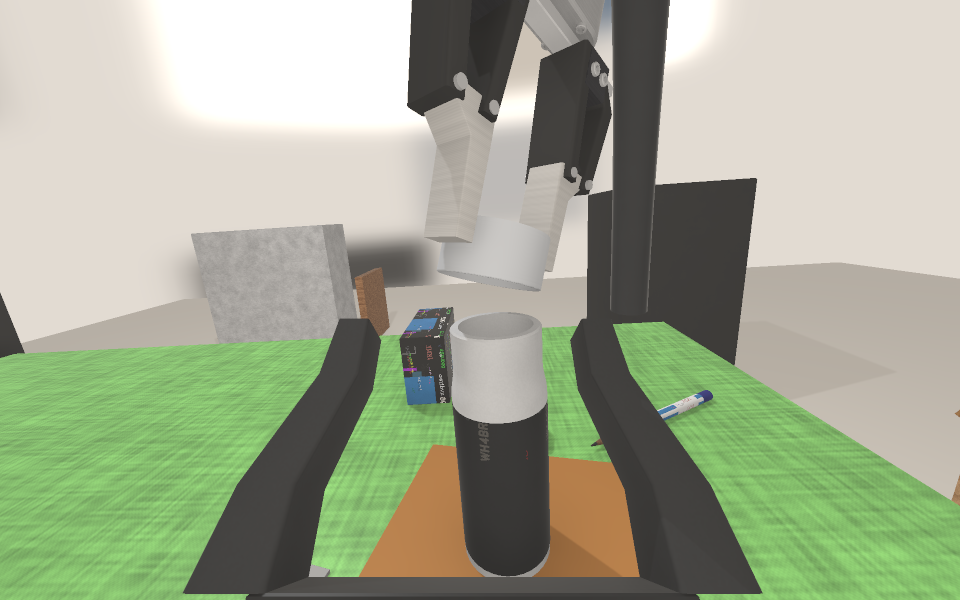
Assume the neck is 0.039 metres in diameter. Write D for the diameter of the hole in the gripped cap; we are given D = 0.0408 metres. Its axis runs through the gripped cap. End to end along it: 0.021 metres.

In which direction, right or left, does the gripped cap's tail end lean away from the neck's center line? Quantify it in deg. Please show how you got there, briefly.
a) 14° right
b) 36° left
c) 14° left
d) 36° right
Bottom at [488, 281]
20 mm back along its center line: [497, 234]
If it were straight, that would be at [485, 232]
The difference has a component of 11.9 px right
At about 2.44 px/mm, that's 11.9 / 2.44 = 4.9 mm
Its tail end leans asin(4.9 / 20) = 14° that way, so its bottom points left
=> a

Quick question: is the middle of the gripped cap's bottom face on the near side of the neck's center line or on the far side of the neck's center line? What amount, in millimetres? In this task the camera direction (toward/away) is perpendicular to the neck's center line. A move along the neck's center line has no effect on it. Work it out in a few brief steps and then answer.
Bottom at [488, 281], neck at [495, 324]
Gap along the axis ≈ 18.3 mm
Pushed straight on, it lands at [490, 323]
Its miss has a component of 1.1 px to the far side
Scale that way ≈ 0.72 px/mm
Offset = 1.1 / 0.72 = 1.5 mm
=> Far side, 1.5 mm

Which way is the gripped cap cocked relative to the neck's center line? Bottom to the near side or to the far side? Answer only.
Near side

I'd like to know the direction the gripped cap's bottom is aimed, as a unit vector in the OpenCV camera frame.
[-0.19, 0.98, -0.01]

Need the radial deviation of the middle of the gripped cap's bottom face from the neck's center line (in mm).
2.4 mm
